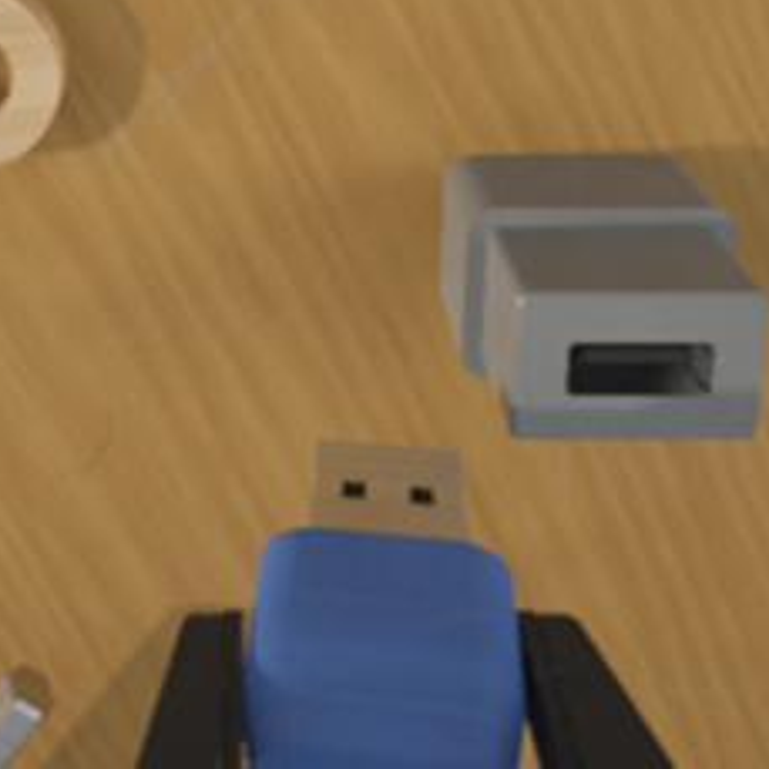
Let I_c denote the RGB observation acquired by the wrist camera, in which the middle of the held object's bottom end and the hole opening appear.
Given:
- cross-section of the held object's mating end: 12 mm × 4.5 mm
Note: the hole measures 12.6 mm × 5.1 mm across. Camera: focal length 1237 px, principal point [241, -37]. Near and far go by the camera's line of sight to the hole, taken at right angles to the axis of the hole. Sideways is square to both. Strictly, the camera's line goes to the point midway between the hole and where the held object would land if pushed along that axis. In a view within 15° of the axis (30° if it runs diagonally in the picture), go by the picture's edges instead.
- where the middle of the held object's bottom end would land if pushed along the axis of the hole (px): [382, 433]
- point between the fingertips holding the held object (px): [377, 636]
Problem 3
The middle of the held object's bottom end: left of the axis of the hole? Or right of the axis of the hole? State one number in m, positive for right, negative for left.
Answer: -0.0227
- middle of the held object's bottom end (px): [388, 464]
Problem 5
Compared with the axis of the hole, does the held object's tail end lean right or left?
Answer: left
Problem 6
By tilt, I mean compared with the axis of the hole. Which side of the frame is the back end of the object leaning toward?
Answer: Left
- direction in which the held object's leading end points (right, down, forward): [0.13, -0.34, 0.93]
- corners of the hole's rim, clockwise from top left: [568, 343], [715, 343], [710, 396], [565, 396]
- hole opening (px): [640, 369]
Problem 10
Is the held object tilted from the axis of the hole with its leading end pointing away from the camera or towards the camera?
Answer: towards
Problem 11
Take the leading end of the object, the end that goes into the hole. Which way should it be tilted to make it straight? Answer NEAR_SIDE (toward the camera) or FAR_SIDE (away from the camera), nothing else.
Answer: FAR_SIDE
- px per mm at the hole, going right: 11.8
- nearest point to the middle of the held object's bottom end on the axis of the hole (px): [656, 398]
